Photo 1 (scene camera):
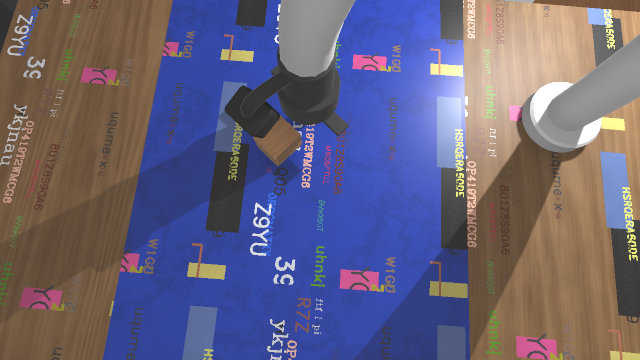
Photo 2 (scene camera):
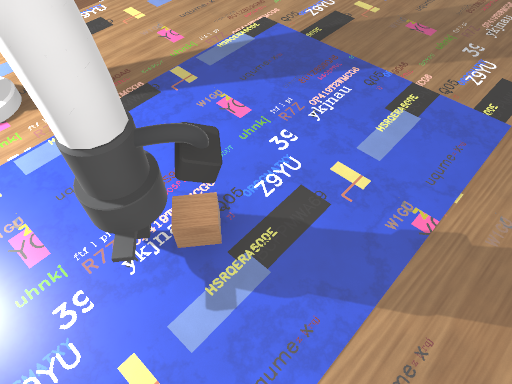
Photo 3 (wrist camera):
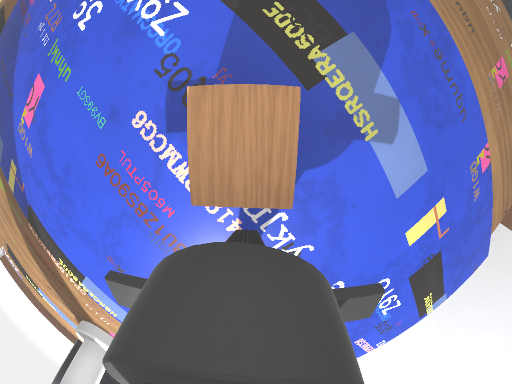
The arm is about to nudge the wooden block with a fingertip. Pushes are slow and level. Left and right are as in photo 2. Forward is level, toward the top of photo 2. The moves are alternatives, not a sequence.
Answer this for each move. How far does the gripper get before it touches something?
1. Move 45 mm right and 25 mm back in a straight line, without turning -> About 25 mm
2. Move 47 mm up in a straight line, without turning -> All the way
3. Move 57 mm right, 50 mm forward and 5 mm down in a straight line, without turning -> About 25 mm
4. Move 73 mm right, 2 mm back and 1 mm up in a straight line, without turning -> About 21 mm
